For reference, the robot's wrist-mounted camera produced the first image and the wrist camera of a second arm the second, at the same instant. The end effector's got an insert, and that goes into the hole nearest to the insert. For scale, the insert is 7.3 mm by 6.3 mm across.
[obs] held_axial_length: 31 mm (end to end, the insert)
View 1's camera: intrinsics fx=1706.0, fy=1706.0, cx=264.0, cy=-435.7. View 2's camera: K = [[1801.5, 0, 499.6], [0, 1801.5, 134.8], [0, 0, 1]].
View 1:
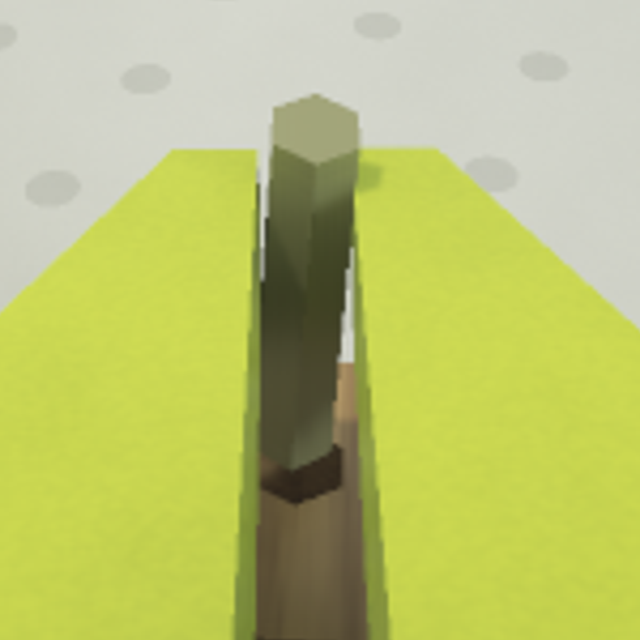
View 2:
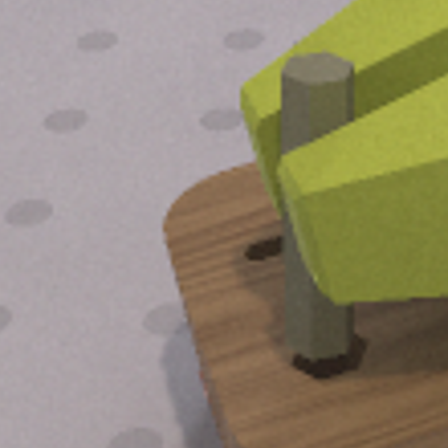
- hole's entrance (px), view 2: [329, 353]
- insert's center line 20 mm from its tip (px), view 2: [318, 170]
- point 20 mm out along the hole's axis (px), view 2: [296, 201]
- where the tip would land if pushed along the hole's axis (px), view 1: [291, 457]
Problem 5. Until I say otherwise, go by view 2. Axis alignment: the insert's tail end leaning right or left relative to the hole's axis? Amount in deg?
10° right
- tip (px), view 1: [291, 430]
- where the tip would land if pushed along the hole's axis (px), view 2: [324, 358]
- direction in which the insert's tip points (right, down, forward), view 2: [-0.04, 0.88, 0.47]
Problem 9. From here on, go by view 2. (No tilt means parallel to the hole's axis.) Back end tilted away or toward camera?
away
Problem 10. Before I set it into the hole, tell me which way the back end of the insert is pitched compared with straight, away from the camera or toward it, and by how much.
Away from the camera by 5°
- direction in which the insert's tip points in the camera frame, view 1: [-0.05, 0.91, 0.41]
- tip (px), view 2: [319, 340]
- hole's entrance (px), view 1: [297, 465]
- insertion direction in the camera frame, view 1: [0.00, 0.97, 0.23]
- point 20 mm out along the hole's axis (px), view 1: [298, 245]
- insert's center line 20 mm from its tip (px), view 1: [306, 243]
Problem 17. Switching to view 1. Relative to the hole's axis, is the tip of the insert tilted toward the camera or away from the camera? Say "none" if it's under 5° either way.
away
